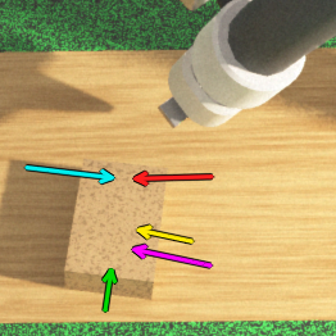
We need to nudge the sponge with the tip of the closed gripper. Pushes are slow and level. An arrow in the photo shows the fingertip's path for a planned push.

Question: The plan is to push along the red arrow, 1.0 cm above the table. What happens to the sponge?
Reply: It slides, and turns counterclockwise by about 20° (seen from above).
